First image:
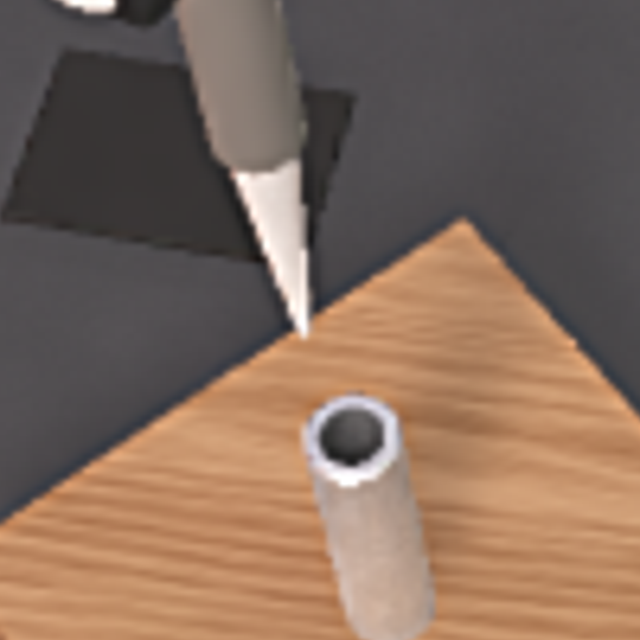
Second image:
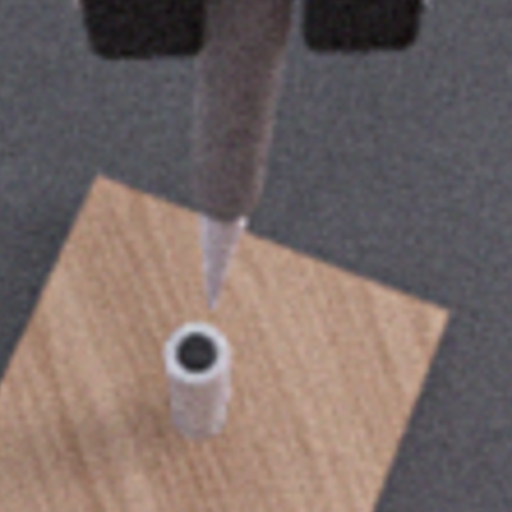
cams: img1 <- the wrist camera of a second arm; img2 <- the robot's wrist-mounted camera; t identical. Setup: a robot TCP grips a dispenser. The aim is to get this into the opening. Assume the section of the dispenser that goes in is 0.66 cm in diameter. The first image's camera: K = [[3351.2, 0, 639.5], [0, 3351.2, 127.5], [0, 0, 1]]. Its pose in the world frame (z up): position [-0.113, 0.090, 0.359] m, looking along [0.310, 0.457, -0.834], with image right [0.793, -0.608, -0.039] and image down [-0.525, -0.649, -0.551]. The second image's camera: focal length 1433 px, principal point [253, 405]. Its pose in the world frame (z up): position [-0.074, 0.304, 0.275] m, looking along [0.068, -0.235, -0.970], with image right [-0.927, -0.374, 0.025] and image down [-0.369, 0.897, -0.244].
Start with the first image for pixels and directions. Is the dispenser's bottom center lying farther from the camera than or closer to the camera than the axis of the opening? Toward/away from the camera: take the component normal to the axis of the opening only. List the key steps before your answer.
The first image: bottom at [304, 328], opening at [351, 436]
The second image: bottom at [211, 305], opening at [196, 353]
Let g be the gap along the axis, d the offset away from the first image's camera, and s the offset to the right in the first image
s ≈ -2.1 mm
In the first image it looks 11.2 mm out along the axis: 0.49 g + 0.87 d + 0.01 s = 11.2
In the second image it looks 6.7 mm out along the axis: 0.28 g - 0.64 d + 0.71 s = 6.7
Solving: g = 25.7 mm, d = -1.6 mm
Final answer: Closer

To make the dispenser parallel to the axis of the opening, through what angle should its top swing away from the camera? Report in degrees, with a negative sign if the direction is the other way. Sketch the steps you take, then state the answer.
If it were straight, the dispenser would be seen about 31° from end-on
It's seen about 27° from end-on
Its top leans 31 - 27 = 4° closer to the camera, so its bottom points farther from the camera
Final answer: 4

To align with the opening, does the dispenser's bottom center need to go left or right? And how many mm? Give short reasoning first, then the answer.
Bottom at [304, 328], opening at [351, 436]
Gap along the axis ≈ 25.7 mm
Pushed straight in, it lands at [335, 453]
Its miss has a component of 20.0 px left
Scale that way ≈ 9.73 px/mm
Offset = 20.0 / 9.73 = 2.1 mm
Final answer: Right, 2.1 mm
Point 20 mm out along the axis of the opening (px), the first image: [329, 340]
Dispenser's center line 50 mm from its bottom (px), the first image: [241, 62]
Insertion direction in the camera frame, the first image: [0.04, 0.55, 0.83]
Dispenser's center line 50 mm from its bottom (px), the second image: [230, 143]
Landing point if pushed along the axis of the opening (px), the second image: [212, 355]

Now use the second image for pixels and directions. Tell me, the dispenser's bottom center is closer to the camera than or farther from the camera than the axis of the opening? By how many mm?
Closer, 0.5 mm

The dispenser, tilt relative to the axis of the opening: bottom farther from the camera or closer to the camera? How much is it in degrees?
Closer, 3 deg

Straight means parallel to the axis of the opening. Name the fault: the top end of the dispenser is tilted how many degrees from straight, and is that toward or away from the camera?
3 degrees away from the camera
